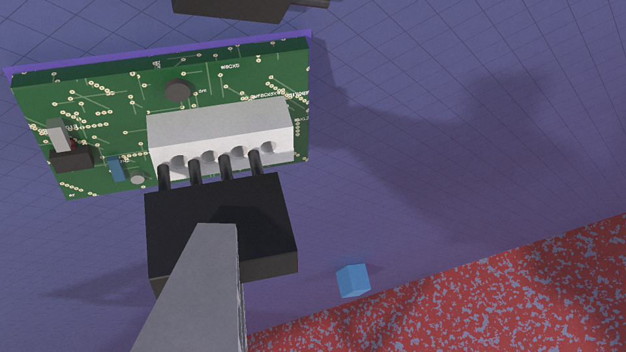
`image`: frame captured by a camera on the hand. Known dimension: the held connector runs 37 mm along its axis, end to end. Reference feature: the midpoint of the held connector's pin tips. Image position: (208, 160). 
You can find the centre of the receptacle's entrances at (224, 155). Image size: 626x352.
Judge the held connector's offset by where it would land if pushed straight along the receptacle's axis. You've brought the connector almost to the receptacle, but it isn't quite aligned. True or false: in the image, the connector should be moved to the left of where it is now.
False
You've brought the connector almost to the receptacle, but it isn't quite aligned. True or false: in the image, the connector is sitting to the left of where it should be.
True
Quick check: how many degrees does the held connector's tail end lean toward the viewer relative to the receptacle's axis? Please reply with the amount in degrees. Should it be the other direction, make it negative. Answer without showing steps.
1
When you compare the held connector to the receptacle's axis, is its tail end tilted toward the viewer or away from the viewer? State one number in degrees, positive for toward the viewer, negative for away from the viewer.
1
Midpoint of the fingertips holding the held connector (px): (220, 243)
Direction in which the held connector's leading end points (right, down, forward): [-0.23, -0.74, 0.64]
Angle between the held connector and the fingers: 14°
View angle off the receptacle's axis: 47°
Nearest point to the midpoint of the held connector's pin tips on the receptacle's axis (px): (225, 158)
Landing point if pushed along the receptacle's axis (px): (208, 157)
